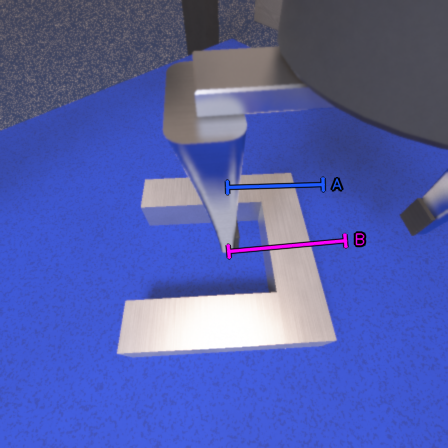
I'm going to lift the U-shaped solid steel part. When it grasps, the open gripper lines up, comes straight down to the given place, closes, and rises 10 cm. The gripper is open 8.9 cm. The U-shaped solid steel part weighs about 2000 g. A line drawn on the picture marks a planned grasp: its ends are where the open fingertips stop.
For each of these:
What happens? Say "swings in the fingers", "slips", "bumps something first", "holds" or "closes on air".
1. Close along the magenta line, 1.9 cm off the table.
slips
